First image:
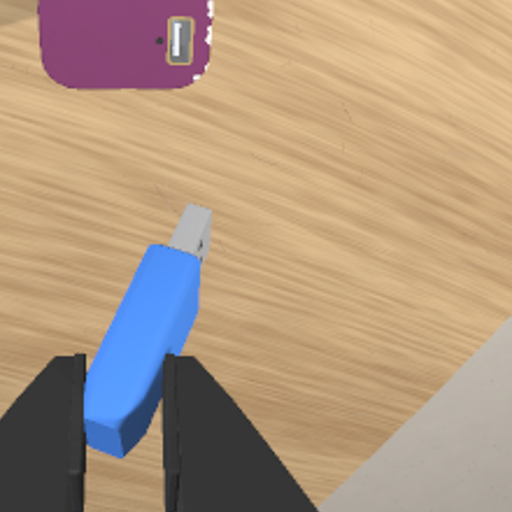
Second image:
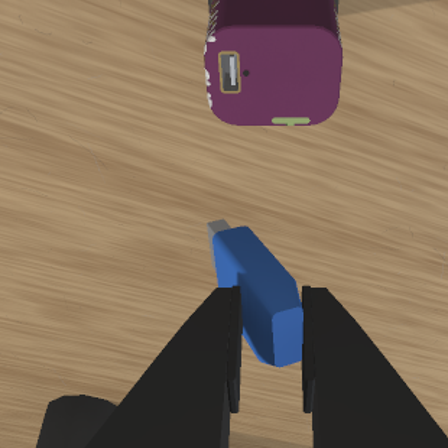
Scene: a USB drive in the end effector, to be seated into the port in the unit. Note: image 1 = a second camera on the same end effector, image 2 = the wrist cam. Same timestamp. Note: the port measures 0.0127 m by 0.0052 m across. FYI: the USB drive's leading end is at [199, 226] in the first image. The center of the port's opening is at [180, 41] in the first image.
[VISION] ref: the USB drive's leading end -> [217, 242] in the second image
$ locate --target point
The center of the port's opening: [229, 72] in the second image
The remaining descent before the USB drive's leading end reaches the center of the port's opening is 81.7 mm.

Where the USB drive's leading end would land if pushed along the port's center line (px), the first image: [176, 42]
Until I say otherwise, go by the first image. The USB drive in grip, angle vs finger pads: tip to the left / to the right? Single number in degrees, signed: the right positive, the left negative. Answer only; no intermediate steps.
22
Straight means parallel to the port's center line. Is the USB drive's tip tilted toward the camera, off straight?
Yes.
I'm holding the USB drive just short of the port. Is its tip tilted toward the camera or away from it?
Toward the camera.
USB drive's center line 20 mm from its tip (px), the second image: [246, 280]
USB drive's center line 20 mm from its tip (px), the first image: [158, 316]
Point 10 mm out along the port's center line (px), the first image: [182, 56]
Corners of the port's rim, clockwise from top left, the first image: [171, 19], [191, 19], [189, 62], [169, 62]
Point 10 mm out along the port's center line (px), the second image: [228, 88]
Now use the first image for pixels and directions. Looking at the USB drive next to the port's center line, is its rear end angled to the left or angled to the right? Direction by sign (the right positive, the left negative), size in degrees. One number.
-25
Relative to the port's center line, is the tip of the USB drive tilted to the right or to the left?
Right
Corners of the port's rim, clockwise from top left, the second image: [220, 53], [236, 53], [238, 91], [223, 91]
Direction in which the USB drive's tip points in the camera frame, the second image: [-0.38, -0.53, 0.76]
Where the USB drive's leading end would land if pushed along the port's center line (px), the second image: [232, 71]
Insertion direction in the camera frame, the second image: [0.00, -0.78, 0.62]
